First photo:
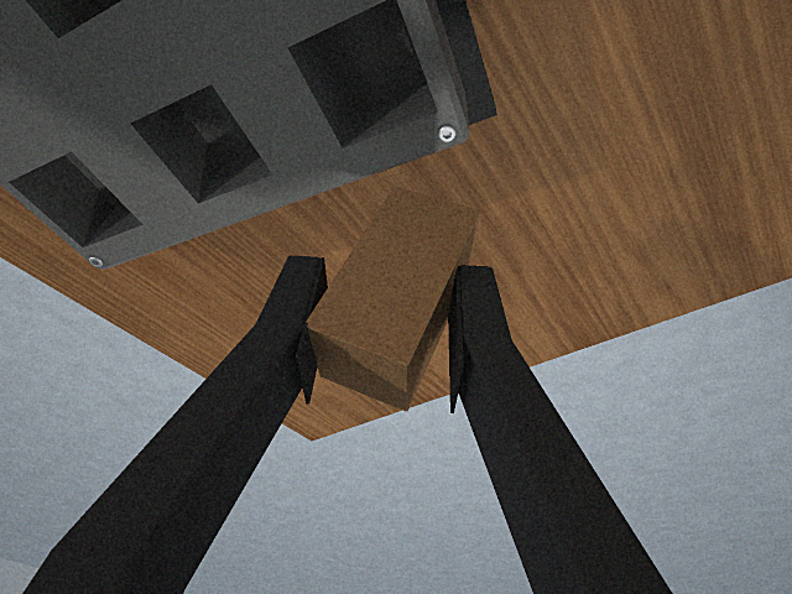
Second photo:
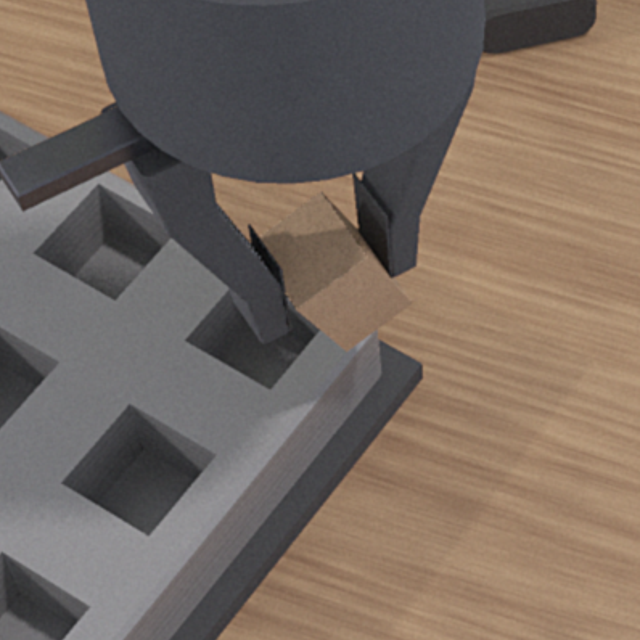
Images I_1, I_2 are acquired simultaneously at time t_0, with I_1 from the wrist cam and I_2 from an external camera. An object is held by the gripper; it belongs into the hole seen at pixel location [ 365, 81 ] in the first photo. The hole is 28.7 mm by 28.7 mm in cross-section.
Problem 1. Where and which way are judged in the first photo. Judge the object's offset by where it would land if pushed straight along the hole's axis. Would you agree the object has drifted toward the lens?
No
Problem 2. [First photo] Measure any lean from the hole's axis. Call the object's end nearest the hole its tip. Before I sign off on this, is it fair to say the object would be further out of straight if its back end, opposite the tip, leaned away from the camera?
Yes
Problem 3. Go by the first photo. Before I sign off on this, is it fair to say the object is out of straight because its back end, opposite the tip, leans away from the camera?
Yes
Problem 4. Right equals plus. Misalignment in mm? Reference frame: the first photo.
21 mm
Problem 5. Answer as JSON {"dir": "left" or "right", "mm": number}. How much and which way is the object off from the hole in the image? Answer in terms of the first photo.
{"dir": "right", "mm": 21}
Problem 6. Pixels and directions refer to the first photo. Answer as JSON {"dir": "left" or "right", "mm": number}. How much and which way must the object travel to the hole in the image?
{"dir": "left", "mm": 21}
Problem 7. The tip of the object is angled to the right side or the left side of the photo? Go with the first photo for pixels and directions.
It is angled to the right side.
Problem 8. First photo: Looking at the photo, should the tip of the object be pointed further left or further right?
It should be pointed further left.
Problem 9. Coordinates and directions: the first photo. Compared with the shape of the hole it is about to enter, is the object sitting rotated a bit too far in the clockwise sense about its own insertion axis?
Yes
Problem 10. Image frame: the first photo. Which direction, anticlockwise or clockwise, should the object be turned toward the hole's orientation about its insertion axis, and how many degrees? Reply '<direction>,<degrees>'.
anticlockwise,25
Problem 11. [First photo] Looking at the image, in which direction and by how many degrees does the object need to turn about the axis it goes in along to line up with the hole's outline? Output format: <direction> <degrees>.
counterclockwise 25
